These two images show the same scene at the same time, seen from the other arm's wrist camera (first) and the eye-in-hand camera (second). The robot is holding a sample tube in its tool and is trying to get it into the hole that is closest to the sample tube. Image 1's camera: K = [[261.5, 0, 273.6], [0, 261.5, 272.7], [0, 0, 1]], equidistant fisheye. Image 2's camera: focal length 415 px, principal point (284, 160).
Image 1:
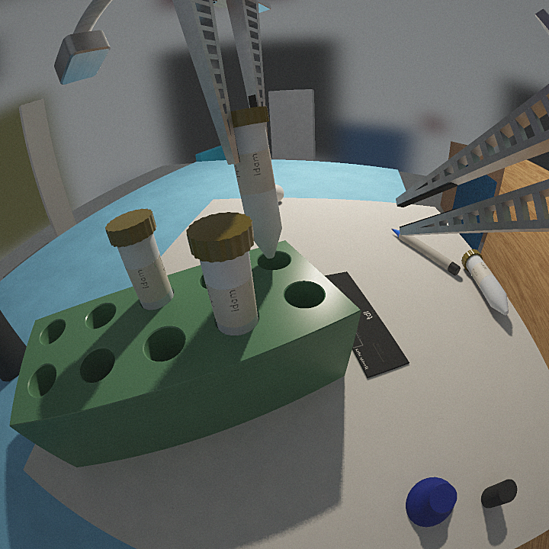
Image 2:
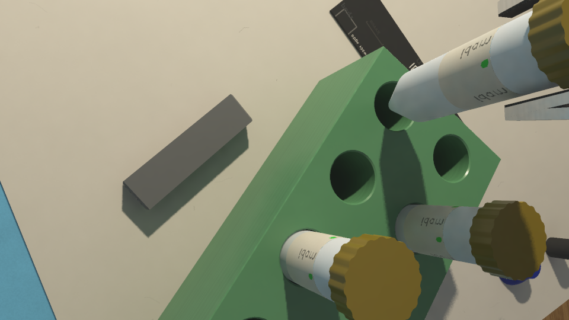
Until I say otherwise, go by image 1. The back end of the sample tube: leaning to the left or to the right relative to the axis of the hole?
Left
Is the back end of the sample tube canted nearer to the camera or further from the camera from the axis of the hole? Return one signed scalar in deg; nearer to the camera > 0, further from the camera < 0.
-3
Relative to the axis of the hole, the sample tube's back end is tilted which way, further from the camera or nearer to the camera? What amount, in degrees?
Further, 3°
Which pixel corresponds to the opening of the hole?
(273, 259)
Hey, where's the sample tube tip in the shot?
(270, 256)
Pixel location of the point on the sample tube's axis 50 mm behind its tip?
(257, 187)
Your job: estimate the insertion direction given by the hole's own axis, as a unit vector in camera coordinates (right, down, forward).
[0.06, 0.81, 0.59]
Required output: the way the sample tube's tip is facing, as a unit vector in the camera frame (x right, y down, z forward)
[0.16, 0.83, 0.54]
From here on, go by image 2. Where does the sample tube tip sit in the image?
(393, 105)
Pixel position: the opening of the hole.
(395, 106)
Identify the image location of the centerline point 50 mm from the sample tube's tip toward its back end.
(466, 77)
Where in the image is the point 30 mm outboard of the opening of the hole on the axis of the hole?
(441, 92)
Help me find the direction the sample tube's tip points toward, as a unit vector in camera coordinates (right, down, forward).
[-0.27, 0.07, 0.96]
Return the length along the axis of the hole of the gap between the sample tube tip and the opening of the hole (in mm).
2 mm
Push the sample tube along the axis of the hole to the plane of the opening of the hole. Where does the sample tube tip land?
(391, 106)
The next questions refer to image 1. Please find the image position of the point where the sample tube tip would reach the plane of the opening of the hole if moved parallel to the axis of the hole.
(270, 258)
